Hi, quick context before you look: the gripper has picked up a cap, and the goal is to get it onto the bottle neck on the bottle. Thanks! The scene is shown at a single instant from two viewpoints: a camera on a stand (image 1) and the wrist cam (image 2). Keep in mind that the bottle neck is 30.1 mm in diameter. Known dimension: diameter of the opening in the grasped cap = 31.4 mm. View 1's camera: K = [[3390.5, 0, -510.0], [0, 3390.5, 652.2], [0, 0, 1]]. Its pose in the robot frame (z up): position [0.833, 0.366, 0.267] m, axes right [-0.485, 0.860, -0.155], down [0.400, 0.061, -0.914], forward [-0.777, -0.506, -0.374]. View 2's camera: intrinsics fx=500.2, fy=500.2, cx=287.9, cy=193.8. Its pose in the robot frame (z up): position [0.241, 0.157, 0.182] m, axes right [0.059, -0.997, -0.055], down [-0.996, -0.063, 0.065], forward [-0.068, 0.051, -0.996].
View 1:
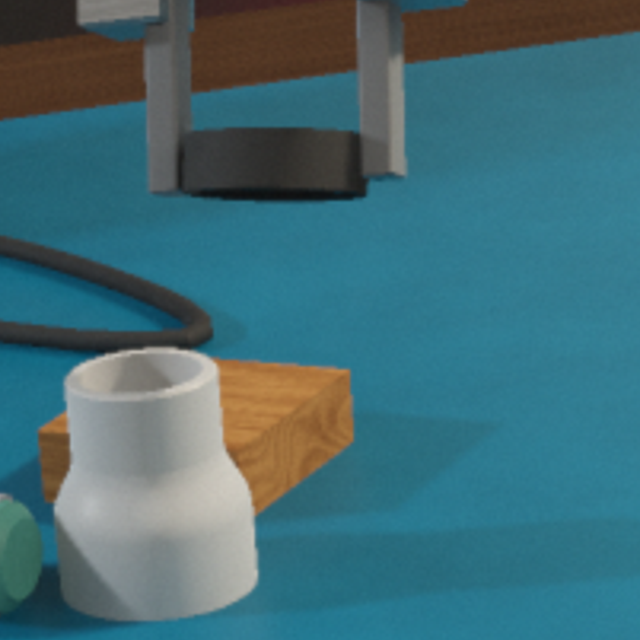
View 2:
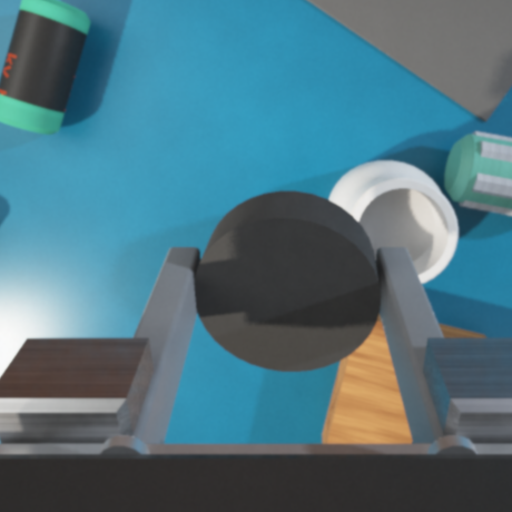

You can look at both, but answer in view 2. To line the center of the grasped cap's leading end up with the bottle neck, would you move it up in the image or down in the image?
Up
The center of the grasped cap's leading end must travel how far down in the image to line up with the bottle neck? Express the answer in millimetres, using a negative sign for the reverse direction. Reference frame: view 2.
-2.1
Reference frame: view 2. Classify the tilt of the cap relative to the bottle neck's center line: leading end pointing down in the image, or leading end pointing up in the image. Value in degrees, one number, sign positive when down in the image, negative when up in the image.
-21.2
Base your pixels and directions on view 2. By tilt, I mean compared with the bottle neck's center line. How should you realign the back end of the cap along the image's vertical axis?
Tilt it up
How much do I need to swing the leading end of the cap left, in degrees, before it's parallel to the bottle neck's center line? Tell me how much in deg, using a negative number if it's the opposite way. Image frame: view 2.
1.1
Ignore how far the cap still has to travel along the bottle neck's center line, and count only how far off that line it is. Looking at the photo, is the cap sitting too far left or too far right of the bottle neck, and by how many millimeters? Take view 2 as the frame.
Too far left, 28.9 mm
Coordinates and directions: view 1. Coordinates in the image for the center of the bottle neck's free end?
[140, 372]
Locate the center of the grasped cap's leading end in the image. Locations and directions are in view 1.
[274, 195]
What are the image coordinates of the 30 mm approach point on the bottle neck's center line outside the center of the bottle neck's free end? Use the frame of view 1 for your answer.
[127, 228]
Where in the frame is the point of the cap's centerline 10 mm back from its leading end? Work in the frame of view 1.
[276, 142]
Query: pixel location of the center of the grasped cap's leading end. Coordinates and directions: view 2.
[290, 266]
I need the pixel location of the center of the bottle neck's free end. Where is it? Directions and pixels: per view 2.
[402, 233]
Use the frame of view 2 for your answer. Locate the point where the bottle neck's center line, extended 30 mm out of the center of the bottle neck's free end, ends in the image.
[426, 253]
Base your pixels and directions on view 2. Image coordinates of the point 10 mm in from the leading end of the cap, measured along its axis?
[286, 296]
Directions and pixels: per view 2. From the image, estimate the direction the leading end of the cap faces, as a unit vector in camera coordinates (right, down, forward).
[0.07, -0.42, 0.90]
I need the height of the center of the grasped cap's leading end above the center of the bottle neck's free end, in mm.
35.3
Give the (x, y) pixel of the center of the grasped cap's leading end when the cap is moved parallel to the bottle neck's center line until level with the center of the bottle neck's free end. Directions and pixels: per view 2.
[296, 240]
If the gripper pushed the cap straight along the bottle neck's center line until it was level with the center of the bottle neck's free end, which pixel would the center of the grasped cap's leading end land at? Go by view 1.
[286, 369]
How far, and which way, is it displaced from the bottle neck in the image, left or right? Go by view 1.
28.3 mm right
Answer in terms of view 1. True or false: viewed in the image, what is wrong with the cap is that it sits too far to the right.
True
